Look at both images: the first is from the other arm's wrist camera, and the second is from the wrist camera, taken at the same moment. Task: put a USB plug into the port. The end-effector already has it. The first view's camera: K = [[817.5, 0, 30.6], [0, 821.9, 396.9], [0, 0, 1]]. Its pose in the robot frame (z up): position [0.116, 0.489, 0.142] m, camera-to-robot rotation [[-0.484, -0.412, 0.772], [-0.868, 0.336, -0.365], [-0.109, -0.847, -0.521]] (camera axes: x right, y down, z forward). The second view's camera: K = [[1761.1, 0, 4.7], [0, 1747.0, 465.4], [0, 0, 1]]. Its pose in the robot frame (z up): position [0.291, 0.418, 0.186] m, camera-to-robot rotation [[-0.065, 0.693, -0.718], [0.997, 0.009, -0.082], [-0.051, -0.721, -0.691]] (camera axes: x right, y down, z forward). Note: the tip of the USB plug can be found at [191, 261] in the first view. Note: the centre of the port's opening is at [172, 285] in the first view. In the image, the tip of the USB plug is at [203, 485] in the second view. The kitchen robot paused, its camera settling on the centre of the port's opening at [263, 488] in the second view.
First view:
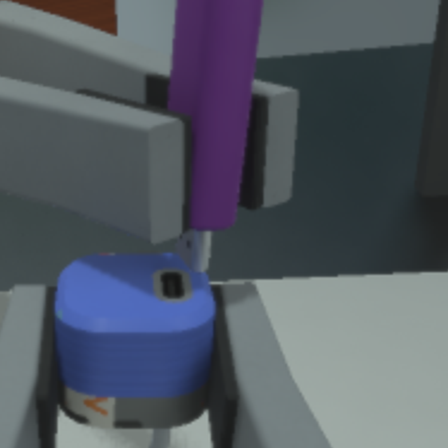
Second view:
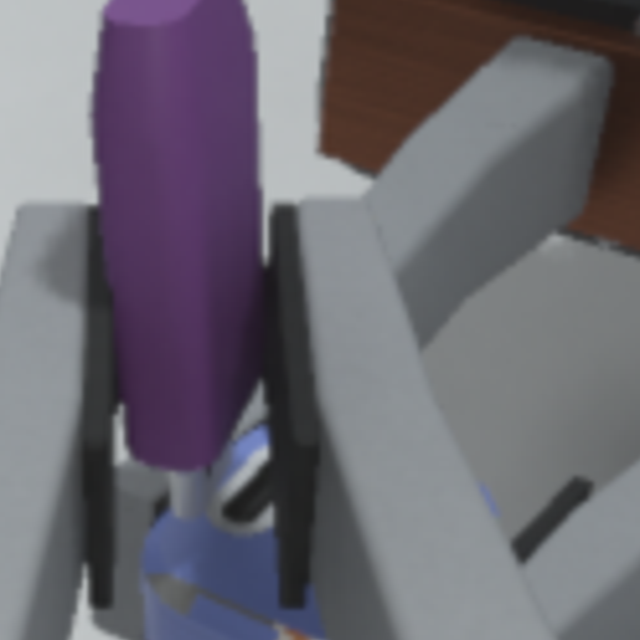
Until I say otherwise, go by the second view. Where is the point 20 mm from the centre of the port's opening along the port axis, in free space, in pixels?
[265, 264]
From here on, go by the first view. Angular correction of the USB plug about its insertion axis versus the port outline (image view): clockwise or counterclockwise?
clockwise
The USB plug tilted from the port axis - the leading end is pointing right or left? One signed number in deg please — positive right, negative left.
-2
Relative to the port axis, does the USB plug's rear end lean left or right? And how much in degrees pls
2 deg right
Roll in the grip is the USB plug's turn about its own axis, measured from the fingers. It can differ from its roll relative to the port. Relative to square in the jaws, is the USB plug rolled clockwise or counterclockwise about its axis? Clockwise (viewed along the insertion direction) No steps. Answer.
Clockwise
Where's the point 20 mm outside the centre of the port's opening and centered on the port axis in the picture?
[178, 135]
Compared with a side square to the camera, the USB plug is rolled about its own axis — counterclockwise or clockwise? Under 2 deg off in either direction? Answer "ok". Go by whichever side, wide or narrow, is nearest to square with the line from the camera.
Counterclockwise
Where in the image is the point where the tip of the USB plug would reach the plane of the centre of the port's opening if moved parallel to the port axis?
[190, 273]
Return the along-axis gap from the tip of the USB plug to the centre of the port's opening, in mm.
2
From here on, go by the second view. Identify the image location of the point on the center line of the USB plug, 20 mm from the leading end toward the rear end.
[187, 253]
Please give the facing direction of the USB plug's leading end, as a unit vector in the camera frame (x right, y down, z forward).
[0.12, 0.76, 0.64]
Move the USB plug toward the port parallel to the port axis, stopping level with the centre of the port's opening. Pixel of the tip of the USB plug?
[204, 503]
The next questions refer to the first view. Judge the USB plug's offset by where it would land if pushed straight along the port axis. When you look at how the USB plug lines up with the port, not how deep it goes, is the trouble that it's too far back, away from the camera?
Yes
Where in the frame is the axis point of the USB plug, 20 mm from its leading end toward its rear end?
[206, 111]
